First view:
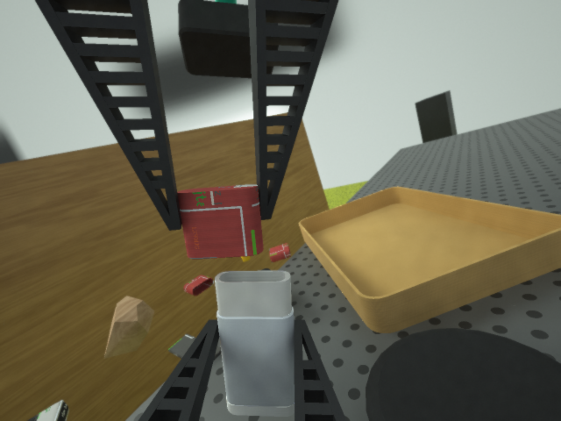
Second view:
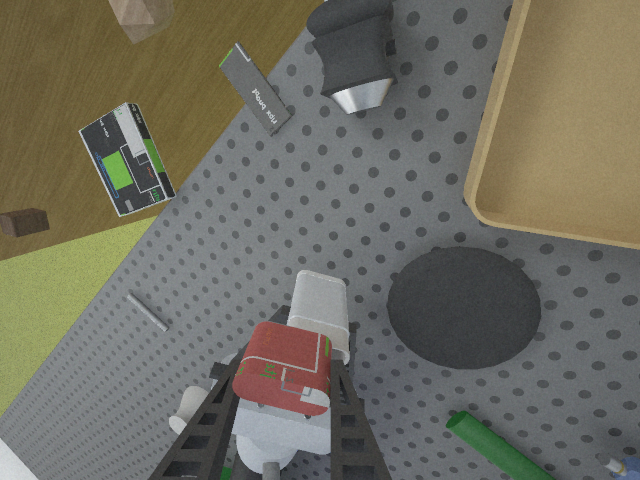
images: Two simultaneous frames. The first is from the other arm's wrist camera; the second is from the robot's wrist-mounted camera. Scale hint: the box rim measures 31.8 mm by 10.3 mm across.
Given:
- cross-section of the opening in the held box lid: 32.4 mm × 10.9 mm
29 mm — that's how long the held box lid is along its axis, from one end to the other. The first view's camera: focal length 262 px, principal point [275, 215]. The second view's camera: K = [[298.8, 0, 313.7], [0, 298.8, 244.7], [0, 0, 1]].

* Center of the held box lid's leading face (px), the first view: [225, 252]
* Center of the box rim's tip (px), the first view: [252, 276]
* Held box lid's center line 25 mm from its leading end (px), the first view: [218, 198]
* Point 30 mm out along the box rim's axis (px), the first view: [247, 206]
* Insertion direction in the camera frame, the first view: [0.05, 0.97, 0.24]
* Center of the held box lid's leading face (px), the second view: [293, 338]
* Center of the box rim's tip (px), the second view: [316, 352]
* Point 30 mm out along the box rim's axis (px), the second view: [313, 408]
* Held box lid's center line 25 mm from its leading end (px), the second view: [283, 385]
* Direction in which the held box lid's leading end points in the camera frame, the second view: [0.08, -0.38, 0.92]
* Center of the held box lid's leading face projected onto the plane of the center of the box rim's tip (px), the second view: [294, 328]
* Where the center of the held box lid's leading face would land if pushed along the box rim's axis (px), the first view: [227, 266]
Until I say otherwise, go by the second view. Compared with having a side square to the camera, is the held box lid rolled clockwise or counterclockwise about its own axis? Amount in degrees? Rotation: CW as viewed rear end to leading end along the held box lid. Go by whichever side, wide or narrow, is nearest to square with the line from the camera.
Clockwise, 2 degrees
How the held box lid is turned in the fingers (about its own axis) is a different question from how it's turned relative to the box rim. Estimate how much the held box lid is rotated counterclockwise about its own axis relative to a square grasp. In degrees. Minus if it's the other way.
-16
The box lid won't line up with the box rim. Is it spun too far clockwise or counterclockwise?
It's spun 2° too far counterclockwise.
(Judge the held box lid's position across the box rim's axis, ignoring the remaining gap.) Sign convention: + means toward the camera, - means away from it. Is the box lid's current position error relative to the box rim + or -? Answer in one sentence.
The error is +.
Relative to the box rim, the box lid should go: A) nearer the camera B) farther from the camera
B
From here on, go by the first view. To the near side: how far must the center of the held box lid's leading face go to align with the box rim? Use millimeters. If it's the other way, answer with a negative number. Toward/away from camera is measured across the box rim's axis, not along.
13.0
